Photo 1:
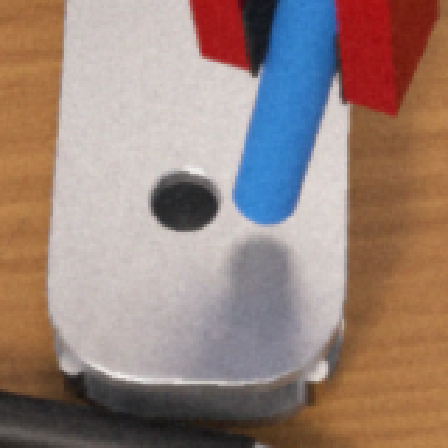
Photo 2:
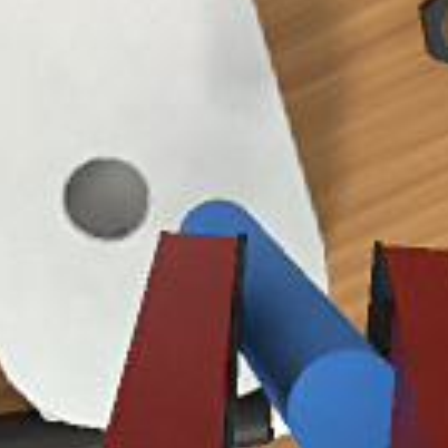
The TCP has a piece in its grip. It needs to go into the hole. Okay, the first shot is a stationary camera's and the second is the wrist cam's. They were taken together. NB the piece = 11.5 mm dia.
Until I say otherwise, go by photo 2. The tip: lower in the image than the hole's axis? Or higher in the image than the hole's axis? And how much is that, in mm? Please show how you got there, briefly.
Tip at (217, 239), hole at (106, 199)
Gap along the axis ≈ 15.0 mm
Pushed straight in, it lands at (214, 214)
Its miss has a component of 16.5 px toward the bottom of the picture
Scale that way ≈ 6.58 px/mm
Offset = 16.5 / 6.58 = 2.5 mm
Answer: 2.5 mm lower

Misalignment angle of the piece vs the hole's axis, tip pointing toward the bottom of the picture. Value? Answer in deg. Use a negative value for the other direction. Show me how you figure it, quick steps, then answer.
Tip at (217, 239)
50 mm back along its center line: (288, 332)
If it were straight, that would be at (235, 353)
The difference has a component of 18.4 px toward the top of the picture
At about 8.64 px/mm, that's 18.4 / 8.64 = 2.1 mm
Its rear end leans asin(2.1 / 50) = 2° that way, so its tip points toward the bottom of the picture
Answer: 2

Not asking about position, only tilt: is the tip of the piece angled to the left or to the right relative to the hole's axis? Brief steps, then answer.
Tip at (217, 239)
50 mm back along its center line: (288, 332)
If it were straight, that would be at (235, 353)
The difference has a component of 53.9 px to the right
At about 9.07 px/mm, that's 53.9 / 9.07 = 5.9 mm
Its rear end leans asin(5.9 / 50) = 7° that way, so its tip points to the left
Answer: Left

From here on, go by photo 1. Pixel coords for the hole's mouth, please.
(185, 199)

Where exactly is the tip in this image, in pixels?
(265, 196)

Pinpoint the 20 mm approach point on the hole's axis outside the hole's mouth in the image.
(181, 144)

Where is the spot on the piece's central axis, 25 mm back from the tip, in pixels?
(285, 123)

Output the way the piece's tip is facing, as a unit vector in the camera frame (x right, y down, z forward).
[-0.14, 0.38, 0.91]

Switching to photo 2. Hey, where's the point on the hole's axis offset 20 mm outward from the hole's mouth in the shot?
(102, 232)

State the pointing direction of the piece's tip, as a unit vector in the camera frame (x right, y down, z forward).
[-0.18, -0.24, 0.95]

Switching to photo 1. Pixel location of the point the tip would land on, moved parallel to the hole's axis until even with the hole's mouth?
(265, 236)

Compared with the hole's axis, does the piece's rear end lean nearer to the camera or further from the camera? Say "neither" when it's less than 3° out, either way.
neither
